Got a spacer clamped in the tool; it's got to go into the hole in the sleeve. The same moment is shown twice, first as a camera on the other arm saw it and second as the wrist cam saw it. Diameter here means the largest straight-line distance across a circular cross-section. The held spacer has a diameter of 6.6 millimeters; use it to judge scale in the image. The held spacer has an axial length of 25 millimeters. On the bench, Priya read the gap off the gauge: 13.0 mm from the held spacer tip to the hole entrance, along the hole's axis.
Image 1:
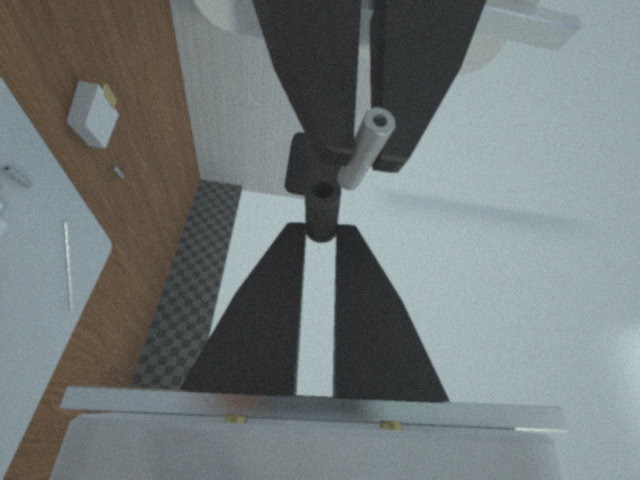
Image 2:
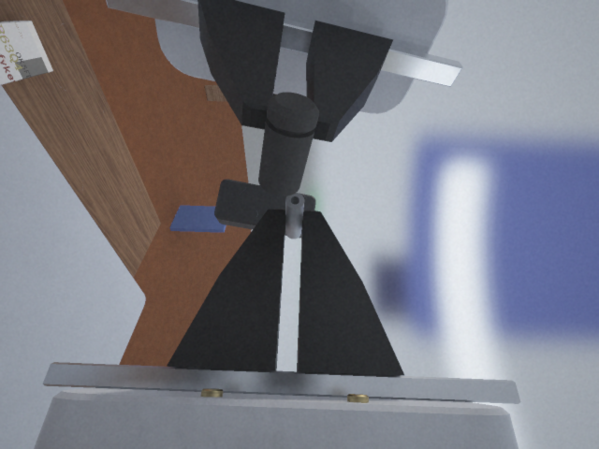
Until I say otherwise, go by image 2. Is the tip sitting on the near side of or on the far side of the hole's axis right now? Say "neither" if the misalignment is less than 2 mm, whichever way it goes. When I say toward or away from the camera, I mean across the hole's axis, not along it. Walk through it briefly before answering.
Tip at (295, 200), hole at (279, 181)
Gap along the axis ≈ 13.0 mm
Pushed straight in, it lands at (303, 169)
Its miss has a component of 17.2 px to the far side
Scale that way ≈ 1.97 px/mm
Offset = 17.2 / 1.97 = 8.7 mm
Answer: Far side
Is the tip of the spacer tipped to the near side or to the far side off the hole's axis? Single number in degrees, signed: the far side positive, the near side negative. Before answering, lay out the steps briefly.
Tip at (295, 200)
20 mm back along its center line: (293, 226)
If it were straight, that would be at (285, 237)
The difference has a component of 10.6 px to the far side
At about 1.82 px/mm, that's 10.6 / 1.82 = 5.8 mm
Its tail end leans asin(5.8 / 20) = 17° that way, so its tip points to the near side
Answer: -17
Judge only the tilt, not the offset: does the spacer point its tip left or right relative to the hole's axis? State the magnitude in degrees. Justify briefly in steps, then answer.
Tip at (295, 200)
20 mm back along its center line: (293, 226)
If it were straight, that would be at (285, 237)
The difference has a component of 6.0 px right
At about 2.49 px/mm, that's 6.0 / 2.49 = 2.4 mm
Its tail end leans asin(2.4 / 20) = 7° that way, so its tip points left
Answer: 7° left
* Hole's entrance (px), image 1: (323, 189)
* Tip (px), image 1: (348, 179)
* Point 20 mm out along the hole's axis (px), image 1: (325, 139)
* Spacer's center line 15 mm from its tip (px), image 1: (365, 148)
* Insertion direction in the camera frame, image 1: [-0.02, 0.56, 0.83]
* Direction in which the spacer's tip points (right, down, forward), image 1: [-0.16, 0.29, 0.94]
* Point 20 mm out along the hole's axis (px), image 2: (270, 227)
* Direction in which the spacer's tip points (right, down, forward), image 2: [0.04, -0.47, -0.88]
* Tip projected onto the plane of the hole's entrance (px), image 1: (344, 209)
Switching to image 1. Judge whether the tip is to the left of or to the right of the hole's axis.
Right
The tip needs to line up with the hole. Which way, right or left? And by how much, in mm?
7.5 mm left
